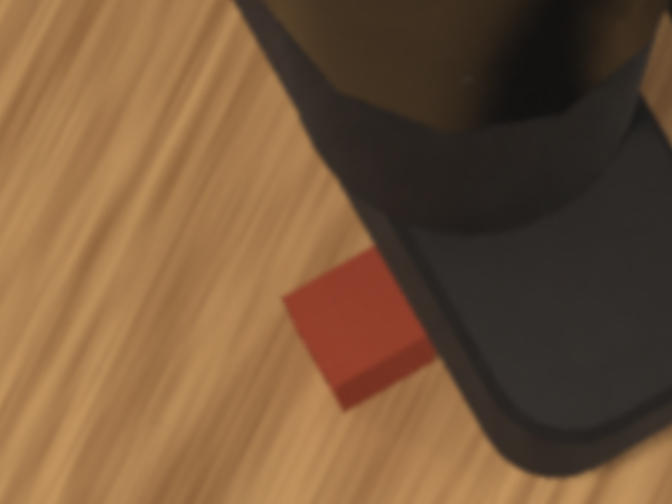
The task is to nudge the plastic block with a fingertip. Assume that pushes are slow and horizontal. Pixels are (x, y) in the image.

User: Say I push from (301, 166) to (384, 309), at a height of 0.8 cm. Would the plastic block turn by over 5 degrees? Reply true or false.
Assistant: true
